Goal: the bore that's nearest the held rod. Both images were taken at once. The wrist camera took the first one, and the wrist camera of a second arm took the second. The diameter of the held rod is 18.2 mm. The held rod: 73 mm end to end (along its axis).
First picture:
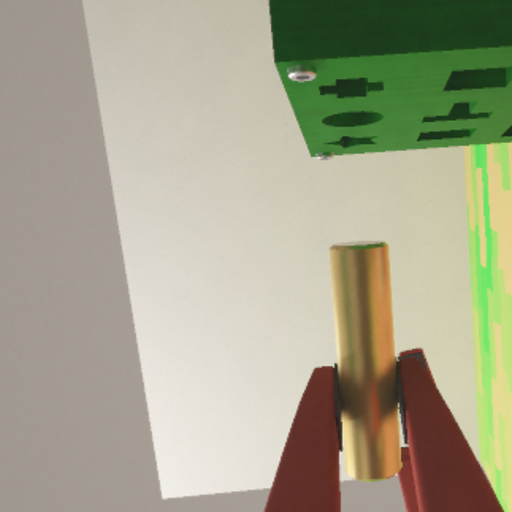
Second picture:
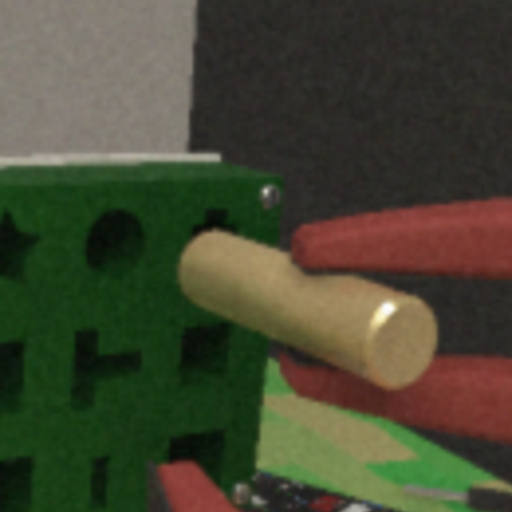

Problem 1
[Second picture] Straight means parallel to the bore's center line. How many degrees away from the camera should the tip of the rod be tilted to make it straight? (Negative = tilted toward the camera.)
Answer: -7°

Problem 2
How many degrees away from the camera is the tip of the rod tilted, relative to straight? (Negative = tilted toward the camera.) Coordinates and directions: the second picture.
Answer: 7°
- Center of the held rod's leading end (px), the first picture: (358, 243)
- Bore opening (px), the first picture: (352, 119)
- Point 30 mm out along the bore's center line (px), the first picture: (361, 219)
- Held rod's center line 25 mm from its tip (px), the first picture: (363, 324)
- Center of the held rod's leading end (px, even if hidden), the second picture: (209, 268)
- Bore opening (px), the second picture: (115, 244)
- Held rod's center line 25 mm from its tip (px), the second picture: (267, 290)
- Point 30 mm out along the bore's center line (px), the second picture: (185, 268)
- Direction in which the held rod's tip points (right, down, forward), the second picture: [-0.35, -0.27, 0.89]
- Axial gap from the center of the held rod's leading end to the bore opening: 3.7 cm
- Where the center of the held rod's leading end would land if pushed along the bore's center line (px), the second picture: (121, 238)
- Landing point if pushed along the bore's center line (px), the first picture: (347, 118)
